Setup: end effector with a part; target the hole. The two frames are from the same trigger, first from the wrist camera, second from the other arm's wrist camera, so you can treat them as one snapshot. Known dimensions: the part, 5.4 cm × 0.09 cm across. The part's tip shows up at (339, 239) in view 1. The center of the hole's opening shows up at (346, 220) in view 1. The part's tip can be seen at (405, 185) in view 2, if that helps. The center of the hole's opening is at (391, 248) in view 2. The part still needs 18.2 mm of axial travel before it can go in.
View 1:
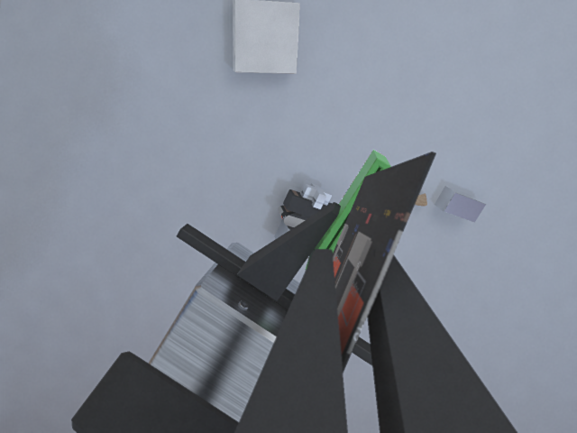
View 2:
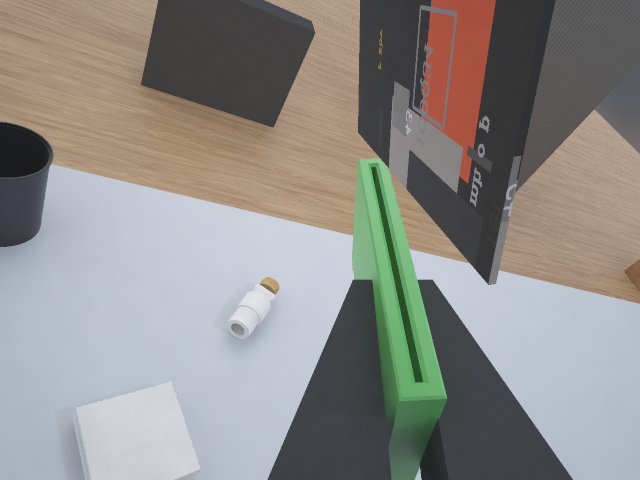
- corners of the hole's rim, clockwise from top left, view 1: (377, 169), (380, 170), (317, 267), (314, 266)
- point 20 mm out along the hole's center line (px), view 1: (344, 234)
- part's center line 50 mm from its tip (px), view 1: (355, 257)
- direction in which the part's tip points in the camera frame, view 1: [0.03, -0.04, 1.00]
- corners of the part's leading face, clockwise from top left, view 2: (359, 135), (363, 135), (489, 277), (481, 278)
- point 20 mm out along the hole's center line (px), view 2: (404, 162)
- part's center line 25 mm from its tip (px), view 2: (418, 7)
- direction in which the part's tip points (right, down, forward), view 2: [0.02, 0.86, 0.51]
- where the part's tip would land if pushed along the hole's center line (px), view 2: (393, 262)
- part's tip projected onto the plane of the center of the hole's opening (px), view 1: (341, 227)

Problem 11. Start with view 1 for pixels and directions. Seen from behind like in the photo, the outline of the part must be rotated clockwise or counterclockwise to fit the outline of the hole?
clockwise

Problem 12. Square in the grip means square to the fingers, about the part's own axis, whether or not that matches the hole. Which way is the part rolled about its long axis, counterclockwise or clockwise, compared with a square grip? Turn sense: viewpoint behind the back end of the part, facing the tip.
clockwise

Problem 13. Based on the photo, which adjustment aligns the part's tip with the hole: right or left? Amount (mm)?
right, 1.8 mm

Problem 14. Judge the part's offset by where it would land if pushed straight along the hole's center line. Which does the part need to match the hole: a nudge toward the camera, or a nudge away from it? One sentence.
It needs a nudge toward the camera.

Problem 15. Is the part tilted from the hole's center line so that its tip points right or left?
left

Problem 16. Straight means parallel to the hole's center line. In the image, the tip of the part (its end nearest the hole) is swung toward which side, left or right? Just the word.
left

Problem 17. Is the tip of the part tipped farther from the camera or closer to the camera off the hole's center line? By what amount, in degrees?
farther, 13°
